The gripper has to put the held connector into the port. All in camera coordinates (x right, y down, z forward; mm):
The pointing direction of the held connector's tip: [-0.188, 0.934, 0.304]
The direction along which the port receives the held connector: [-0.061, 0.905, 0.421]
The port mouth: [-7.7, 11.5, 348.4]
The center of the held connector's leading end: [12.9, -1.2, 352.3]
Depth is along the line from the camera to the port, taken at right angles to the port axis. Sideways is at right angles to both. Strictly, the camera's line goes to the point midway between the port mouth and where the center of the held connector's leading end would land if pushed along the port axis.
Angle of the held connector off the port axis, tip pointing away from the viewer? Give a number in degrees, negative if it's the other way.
-7
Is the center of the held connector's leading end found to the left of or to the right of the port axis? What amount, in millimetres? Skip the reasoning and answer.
Right, 19.6 mm
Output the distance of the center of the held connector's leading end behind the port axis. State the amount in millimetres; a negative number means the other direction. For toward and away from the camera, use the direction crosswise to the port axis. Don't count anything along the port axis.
9.6
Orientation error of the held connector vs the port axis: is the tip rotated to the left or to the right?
Left
